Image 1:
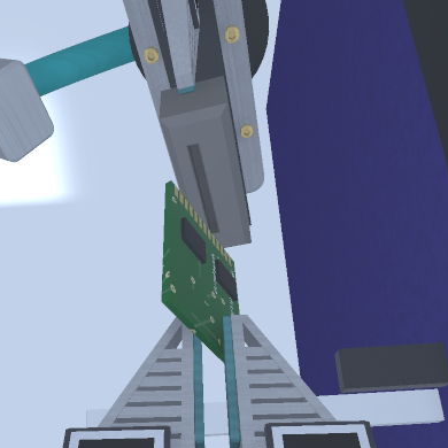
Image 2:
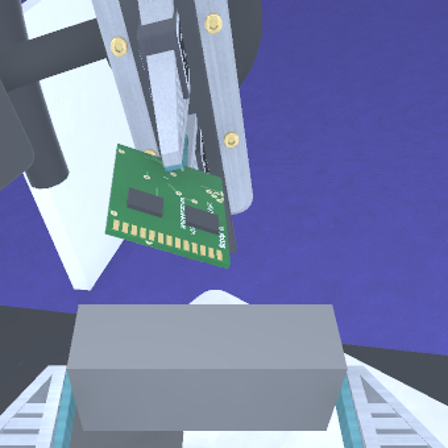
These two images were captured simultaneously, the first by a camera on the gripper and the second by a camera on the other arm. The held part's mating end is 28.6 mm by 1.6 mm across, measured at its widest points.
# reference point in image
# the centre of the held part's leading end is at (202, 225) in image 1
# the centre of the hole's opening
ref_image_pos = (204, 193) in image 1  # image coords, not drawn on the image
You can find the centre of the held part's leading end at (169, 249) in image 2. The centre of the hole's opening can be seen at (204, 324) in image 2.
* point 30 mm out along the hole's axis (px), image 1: (208, 264)
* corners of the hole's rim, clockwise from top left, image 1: (187, 146), (198, 144), (219, 233), (210, 234)
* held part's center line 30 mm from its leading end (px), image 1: (206, 315)
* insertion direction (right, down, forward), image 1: [-0.02, -0.79, 0.61]
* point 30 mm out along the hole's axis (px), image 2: (202, 231)
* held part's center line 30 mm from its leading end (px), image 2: (169, 178)
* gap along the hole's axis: 23.7 mm
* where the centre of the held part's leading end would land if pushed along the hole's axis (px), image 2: (166, 325)
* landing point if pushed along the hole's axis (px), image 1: (200, 170)
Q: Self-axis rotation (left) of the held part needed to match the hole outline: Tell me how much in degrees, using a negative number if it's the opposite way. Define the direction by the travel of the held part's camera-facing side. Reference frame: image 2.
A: 19.8
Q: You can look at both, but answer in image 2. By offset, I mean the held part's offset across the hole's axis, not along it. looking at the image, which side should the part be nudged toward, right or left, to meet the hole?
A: right
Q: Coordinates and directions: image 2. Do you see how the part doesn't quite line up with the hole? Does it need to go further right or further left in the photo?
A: It needs to go further right.
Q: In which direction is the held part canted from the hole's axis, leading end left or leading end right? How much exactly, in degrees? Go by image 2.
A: right, 1.1°
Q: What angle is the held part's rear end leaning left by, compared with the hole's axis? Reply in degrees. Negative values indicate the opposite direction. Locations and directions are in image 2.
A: 1.1
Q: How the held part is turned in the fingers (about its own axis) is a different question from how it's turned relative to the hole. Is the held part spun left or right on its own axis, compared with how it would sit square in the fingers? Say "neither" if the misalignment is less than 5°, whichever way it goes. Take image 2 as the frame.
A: right
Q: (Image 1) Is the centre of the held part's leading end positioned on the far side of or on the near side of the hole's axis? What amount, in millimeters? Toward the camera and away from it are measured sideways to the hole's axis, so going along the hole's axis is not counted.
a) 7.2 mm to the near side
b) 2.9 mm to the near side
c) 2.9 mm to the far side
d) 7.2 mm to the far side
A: a
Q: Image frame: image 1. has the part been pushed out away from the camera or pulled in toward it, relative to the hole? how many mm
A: pulled in toward the camera, 7.2 mm
